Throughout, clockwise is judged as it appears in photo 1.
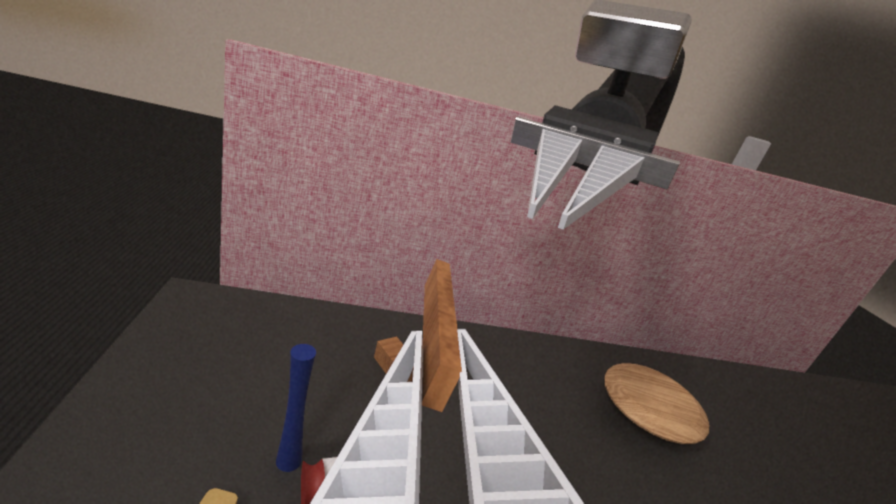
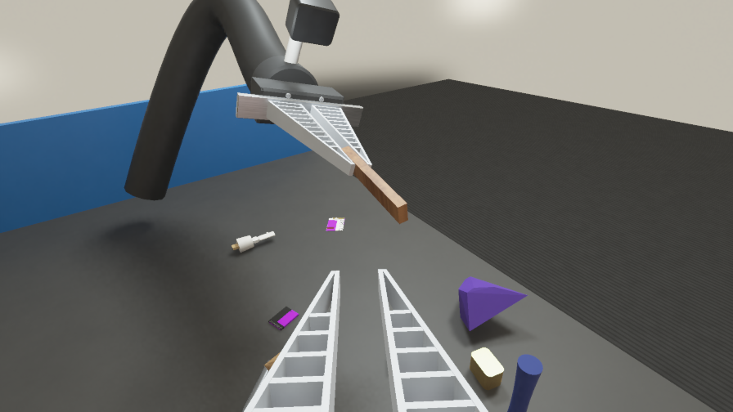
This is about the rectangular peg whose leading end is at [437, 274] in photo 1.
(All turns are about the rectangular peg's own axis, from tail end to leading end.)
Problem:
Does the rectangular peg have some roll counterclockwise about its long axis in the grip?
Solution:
No

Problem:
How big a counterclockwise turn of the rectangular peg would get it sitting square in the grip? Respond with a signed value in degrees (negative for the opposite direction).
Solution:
24

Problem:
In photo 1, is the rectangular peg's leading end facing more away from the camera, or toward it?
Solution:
Away
